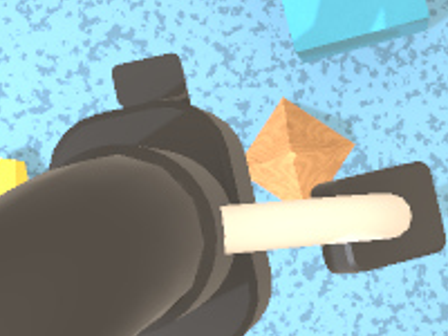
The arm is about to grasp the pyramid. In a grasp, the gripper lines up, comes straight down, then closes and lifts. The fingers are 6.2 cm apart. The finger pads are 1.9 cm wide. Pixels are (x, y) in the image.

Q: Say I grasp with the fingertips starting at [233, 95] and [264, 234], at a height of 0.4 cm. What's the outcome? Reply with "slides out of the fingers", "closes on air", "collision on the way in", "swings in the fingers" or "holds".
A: slides out of the fingers
